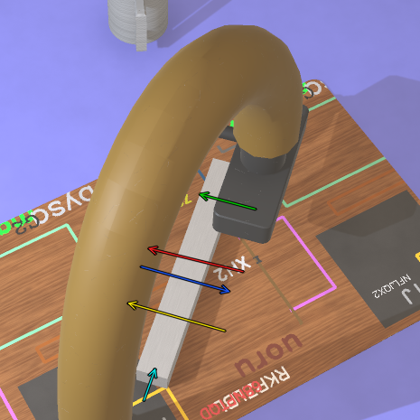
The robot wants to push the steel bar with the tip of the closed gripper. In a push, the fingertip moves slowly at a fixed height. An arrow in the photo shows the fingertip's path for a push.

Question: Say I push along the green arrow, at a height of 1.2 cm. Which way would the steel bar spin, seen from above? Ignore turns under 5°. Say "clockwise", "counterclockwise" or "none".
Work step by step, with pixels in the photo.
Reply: The push goes from [255, 209] to [200, 194].
In the photo, it goes mostly left.
The center of mass is at [191, 268].
The push's line passes above the center of mass.
Pushing left, above the center of mass, turns it counterclockwise.
Answer: counterclockwise
